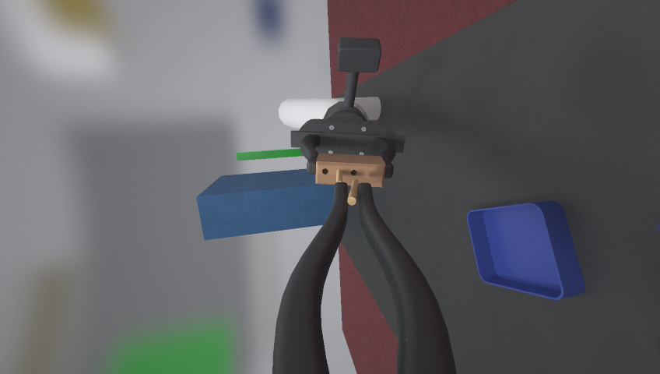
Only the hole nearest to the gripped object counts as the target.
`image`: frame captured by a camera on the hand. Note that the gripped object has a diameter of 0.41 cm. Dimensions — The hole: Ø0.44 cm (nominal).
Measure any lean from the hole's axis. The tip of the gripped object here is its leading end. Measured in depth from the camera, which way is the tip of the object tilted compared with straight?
Away from the camera
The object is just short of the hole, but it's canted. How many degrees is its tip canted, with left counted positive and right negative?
-4.1°
